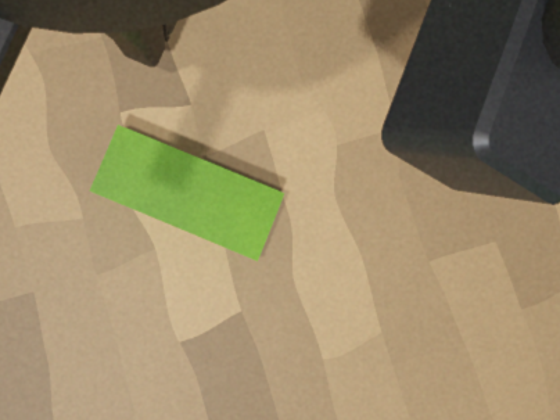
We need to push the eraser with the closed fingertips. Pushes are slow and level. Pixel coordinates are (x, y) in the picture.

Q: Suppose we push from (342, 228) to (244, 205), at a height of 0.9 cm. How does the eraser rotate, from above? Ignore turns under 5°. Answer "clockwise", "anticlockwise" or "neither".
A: neither
